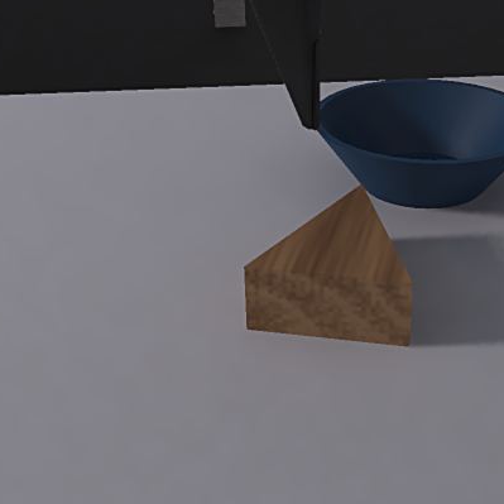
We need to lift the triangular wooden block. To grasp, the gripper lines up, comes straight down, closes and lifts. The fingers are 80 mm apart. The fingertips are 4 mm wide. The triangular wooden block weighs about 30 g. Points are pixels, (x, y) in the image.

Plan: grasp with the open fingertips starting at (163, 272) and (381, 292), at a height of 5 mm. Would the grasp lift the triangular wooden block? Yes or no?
No
